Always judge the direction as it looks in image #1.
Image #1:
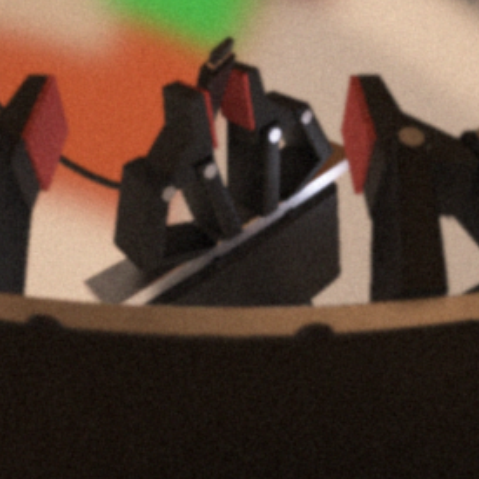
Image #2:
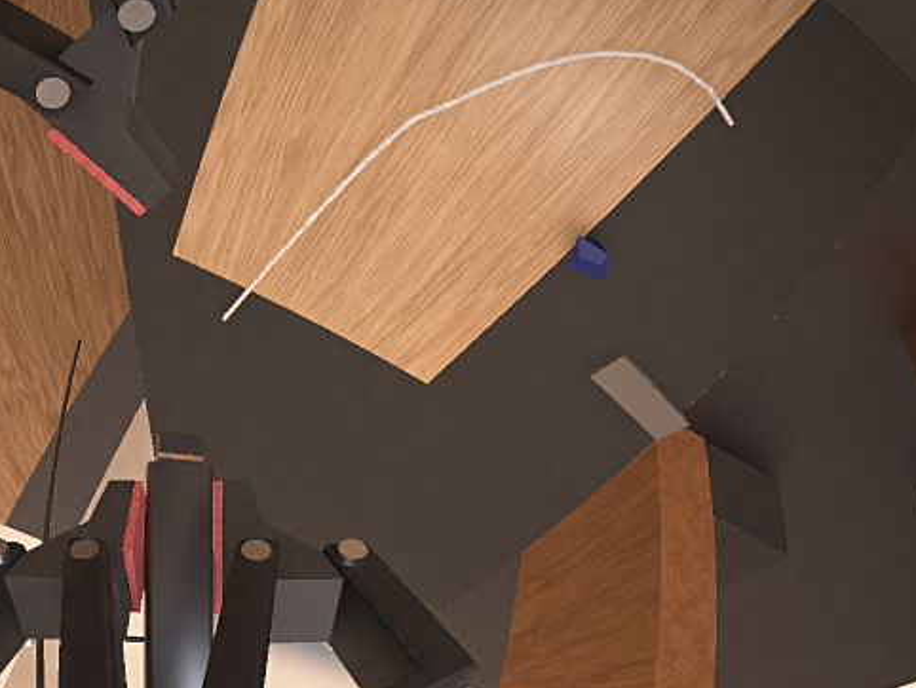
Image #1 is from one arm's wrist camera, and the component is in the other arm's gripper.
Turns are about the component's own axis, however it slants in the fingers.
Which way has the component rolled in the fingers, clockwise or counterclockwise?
Counterclockwise

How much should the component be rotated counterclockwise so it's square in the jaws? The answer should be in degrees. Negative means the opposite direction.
-17
